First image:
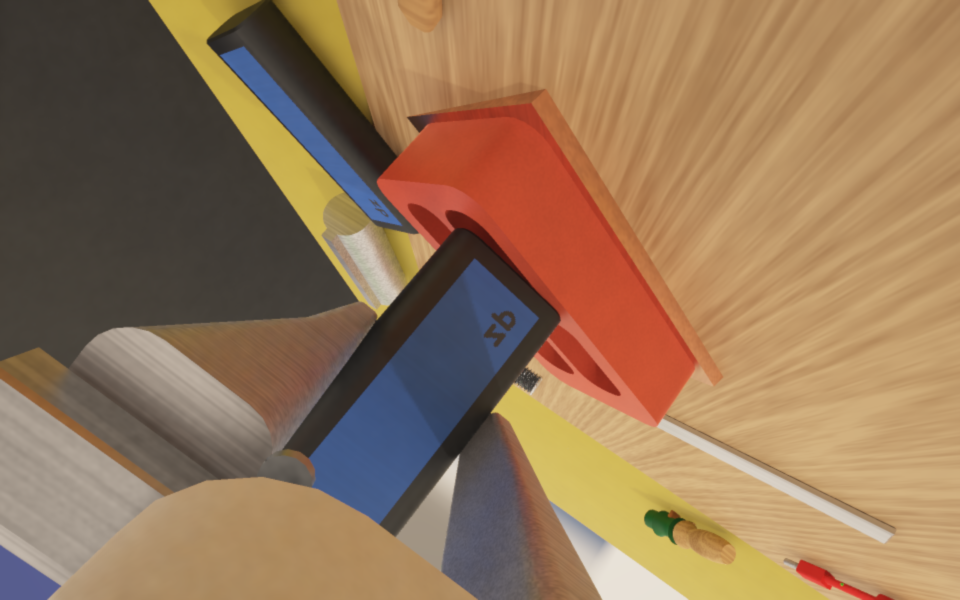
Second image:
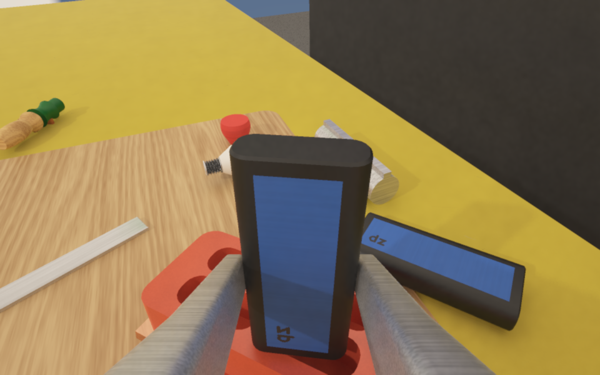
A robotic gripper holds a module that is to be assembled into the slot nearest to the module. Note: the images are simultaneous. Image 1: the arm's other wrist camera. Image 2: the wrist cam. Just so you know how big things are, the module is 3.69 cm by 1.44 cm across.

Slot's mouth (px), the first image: x=499, y=264
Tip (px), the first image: x=508, y=274
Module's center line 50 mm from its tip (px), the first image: x=384, y=429
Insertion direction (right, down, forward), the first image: [0.61, -0.76, 0.21]
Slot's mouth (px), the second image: x=309, y=341
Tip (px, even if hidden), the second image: x=299, y=339
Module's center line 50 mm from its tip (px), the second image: x=300, y=245
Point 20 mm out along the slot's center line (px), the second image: x=310, y=309
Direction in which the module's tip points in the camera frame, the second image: [0.00, 0.83, 0.56]
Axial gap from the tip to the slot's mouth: 0 mm
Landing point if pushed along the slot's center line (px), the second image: x=299, y=339
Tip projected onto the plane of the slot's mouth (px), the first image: x=509, y=274
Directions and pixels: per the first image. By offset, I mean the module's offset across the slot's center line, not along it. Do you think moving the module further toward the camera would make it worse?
No
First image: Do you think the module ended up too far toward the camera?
No
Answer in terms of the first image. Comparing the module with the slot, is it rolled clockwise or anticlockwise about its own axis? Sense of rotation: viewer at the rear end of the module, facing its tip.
Anticlockwise
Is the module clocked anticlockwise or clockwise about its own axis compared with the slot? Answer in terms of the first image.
Anticlockwise
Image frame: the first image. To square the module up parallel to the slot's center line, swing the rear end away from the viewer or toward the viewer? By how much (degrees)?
0°
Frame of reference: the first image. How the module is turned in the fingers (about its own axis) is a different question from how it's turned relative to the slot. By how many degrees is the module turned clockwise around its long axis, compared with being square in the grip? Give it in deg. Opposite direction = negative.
7
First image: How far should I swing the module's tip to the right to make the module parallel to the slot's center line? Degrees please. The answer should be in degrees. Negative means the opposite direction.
0
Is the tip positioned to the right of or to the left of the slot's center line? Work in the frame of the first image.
Right
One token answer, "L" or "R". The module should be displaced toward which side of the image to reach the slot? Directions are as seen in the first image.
L
